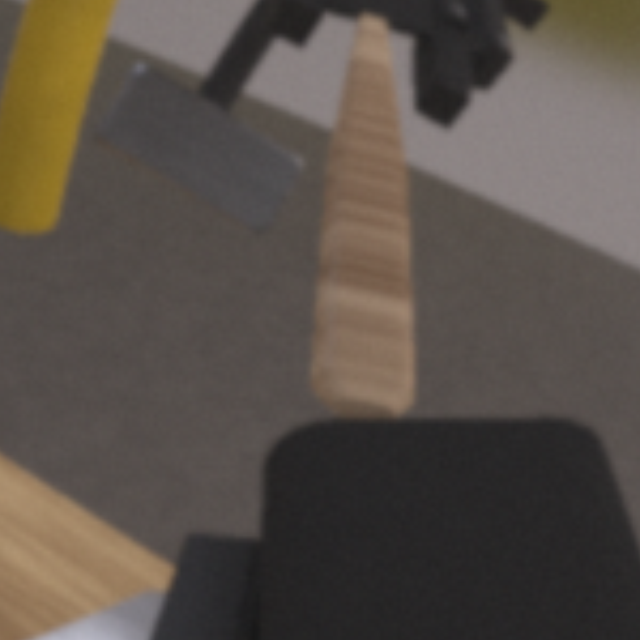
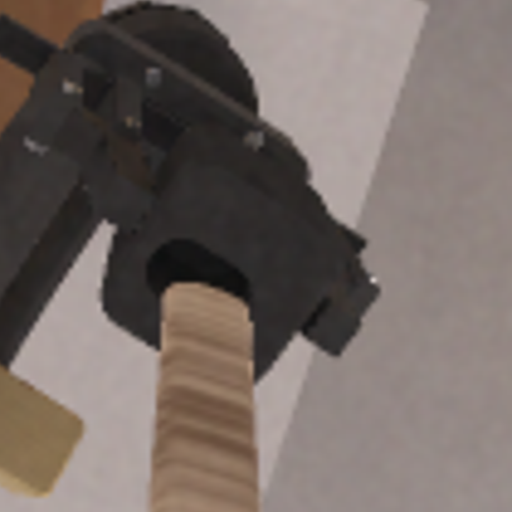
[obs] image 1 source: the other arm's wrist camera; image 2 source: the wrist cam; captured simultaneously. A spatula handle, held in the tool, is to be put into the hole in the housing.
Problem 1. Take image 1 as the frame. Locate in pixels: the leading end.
[363, 411]
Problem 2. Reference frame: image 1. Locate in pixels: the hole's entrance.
[402, 520]
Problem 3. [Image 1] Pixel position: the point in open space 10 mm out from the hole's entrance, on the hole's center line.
[395, 462]
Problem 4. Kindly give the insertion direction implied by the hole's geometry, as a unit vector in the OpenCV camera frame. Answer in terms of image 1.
[0.14, 0.58, -0.80]
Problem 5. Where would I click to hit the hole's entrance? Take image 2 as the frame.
[199, 284]
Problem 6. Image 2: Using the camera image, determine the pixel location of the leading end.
[206, 297]
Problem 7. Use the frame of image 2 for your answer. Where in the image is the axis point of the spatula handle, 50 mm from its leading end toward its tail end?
[205, 461]
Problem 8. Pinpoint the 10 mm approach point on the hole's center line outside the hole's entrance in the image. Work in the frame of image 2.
[199, 300]
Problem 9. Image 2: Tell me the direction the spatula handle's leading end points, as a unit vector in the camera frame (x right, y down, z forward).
[0.00, -0.56, 0.83]
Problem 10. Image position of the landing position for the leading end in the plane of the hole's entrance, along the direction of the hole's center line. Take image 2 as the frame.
[204, 253]
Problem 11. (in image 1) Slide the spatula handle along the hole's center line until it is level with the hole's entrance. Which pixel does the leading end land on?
[376, 554]
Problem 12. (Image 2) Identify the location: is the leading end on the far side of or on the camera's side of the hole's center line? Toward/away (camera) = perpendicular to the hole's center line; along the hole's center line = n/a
camera's side
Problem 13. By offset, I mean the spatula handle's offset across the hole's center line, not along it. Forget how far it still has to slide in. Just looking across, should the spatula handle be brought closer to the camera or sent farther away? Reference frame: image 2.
farther away
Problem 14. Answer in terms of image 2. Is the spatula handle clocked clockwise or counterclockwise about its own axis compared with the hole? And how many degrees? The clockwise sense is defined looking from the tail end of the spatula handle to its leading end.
counterclockwise, 14.0°
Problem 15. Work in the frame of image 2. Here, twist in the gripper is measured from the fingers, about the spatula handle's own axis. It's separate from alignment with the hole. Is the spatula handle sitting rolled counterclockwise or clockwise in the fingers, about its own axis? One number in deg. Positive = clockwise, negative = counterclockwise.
14.9
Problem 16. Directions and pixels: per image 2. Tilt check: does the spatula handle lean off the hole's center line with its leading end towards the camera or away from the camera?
towards
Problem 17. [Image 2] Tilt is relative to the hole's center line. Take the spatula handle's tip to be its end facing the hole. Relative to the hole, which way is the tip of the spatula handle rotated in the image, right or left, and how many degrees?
Right, 1.7 degrees
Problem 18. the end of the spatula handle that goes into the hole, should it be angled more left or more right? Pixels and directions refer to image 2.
left
